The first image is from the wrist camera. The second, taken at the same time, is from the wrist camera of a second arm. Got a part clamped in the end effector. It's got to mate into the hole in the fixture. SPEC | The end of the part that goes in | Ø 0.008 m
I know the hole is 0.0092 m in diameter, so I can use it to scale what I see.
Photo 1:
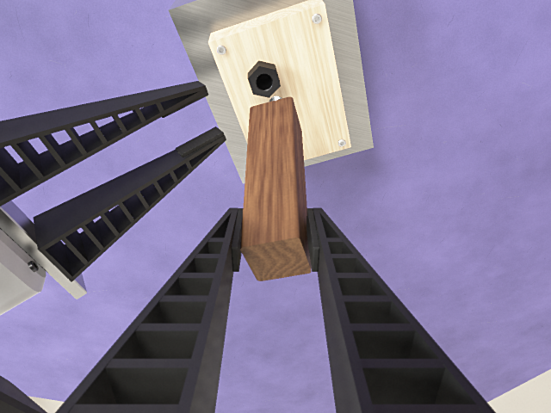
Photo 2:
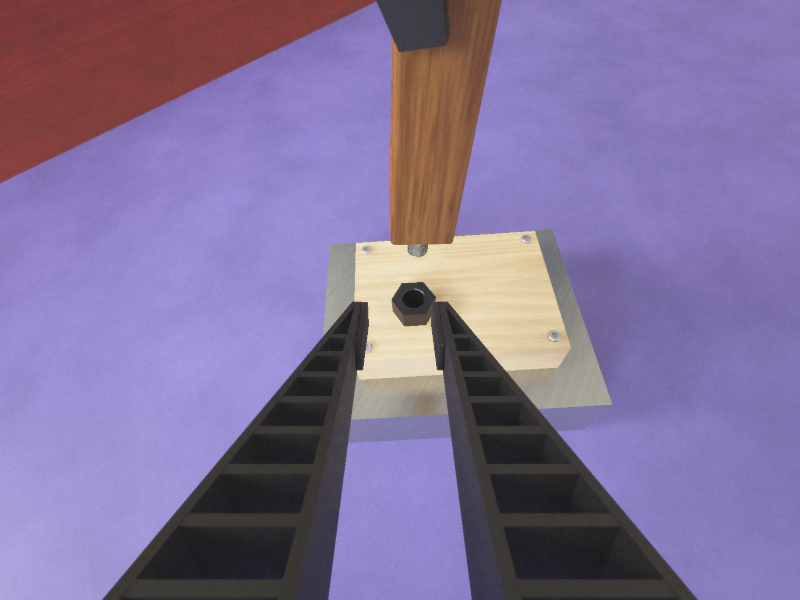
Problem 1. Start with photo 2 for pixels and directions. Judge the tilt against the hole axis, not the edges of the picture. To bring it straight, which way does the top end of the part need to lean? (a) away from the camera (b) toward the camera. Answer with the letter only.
a
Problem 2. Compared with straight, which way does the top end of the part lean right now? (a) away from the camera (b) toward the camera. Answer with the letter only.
b
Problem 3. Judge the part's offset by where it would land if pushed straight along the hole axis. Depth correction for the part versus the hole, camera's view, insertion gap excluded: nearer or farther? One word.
nearer
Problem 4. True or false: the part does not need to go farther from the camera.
True
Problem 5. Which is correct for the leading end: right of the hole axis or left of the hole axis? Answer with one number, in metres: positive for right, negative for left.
0.002
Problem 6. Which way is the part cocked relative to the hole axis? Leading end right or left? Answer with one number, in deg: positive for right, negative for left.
-4
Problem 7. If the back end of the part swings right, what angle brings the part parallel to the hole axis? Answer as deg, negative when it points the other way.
-4
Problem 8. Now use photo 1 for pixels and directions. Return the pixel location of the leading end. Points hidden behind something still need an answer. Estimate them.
x=276, y=102
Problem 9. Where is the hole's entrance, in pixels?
x=264, y=82
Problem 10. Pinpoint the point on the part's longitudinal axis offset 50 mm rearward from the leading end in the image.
x=276, y=164
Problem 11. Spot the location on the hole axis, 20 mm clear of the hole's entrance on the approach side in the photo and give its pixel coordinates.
x=265, y=96
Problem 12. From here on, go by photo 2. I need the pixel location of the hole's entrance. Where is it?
x=413, y=298
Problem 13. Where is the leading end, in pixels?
x=417, y=249
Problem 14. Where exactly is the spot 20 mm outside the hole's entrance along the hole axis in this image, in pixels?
x=412, y=268
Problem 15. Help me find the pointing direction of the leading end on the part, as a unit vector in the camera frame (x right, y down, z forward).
[-0.02, 0.48, 0.87]
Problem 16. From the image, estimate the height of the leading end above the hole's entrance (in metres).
0.026 m
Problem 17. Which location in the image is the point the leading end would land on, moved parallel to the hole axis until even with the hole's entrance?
x=418, y=288
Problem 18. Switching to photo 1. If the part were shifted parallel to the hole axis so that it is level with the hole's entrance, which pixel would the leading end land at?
x=273, y=83
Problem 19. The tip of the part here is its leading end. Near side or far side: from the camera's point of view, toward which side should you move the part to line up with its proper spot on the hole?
Near side
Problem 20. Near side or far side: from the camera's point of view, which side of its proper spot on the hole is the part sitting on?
Far side
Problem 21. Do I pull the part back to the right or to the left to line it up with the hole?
left
